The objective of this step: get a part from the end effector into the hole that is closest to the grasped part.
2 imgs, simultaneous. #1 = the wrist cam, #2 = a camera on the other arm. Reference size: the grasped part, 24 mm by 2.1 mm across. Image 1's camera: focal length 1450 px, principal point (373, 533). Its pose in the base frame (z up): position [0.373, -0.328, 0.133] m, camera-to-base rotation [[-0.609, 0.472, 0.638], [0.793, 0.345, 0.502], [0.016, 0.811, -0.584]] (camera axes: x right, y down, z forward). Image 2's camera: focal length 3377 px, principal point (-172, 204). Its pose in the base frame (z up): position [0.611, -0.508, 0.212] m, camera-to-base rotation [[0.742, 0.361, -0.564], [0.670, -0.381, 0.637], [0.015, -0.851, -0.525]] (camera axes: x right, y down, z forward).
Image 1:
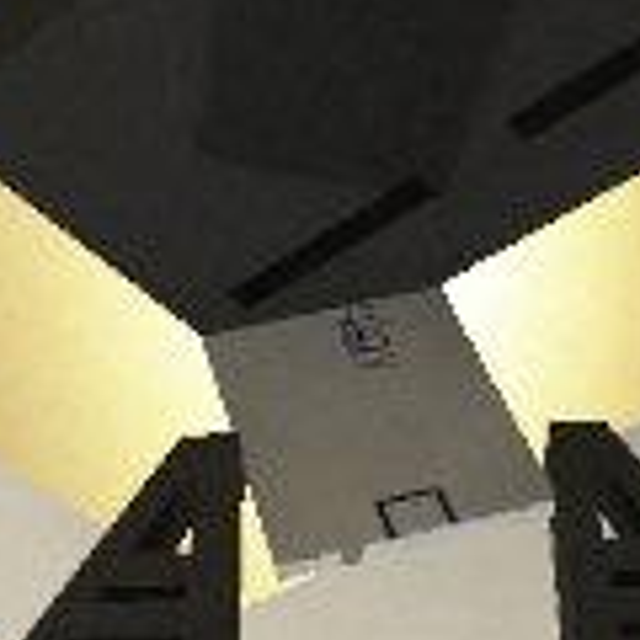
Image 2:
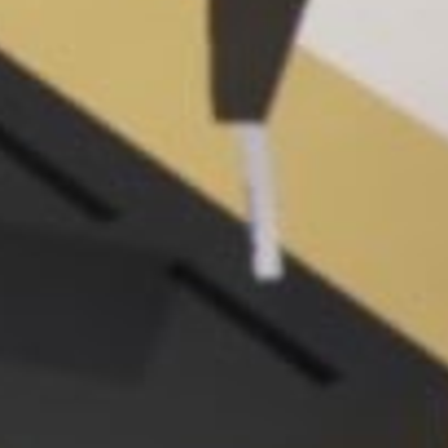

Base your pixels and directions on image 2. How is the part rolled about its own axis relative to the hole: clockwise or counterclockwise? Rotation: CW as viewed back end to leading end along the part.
clockwise
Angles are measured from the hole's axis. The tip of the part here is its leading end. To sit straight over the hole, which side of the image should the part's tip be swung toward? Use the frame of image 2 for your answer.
Left
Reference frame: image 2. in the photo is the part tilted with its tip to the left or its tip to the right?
right
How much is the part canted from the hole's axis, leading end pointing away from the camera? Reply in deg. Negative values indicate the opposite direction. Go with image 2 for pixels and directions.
-14
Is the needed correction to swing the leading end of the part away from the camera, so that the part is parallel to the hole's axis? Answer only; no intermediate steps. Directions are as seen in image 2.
yes
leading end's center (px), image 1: (323, 319)
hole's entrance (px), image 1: (328, 245)
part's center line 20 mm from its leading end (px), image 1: (380, 448)
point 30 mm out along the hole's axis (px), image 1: (327, 481)
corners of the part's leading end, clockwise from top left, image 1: (200, 336), (441, 284), (441, 302), (203, 353)
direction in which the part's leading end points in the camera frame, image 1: [-0.27, -0.67, 0.69]
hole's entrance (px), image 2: (250, 322)
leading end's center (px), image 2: (262, 240)
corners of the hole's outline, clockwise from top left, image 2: (160, 269), (184, 259), (346, 377), (320, 388)
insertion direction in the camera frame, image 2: [-0.01, 0.85, 0.52]
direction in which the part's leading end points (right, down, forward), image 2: [0.14, 0.95, 0.27]
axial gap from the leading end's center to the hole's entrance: 10 mm
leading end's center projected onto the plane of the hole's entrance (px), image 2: (254, 324)
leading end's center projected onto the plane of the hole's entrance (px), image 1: (323, 248)
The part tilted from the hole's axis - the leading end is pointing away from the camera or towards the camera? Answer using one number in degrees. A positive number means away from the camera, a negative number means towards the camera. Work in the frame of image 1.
11
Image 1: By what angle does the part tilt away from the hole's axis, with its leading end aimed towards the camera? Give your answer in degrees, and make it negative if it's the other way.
-11
